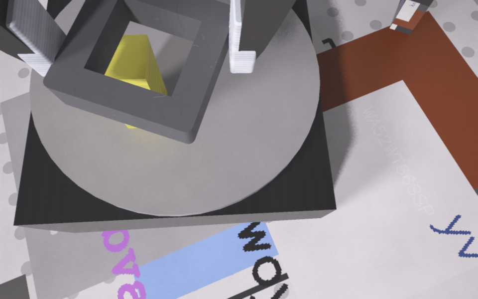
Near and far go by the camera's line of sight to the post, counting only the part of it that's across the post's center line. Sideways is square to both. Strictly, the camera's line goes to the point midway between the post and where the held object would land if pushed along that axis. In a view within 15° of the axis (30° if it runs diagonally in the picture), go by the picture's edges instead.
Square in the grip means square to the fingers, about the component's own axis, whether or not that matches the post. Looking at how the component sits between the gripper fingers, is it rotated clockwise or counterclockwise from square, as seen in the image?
Clockwise
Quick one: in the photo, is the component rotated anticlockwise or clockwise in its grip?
It's rotated clockwise in its grip.
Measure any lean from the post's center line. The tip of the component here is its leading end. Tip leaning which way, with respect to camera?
Away from the camera.
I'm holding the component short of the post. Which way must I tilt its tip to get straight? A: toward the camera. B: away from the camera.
A
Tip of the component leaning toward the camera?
No
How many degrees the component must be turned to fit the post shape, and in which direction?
20.3° counterclockwise
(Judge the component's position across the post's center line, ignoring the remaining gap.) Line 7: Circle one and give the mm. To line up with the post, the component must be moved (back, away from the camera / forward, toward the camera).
Back, away from the camera, 17.0 mm
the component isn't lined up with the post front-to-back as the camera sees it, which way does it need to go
back, away from the camera
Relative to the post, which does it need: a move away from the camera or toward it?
away
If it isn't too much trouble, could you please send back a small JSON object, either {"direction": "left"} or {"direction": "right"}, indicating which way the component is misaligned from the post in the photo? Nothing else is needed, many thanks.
{"direction": "right"}
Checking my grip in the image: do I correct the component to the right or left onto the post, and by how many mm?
Left, 9.3 mm
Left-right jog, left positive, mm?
9.3 mm
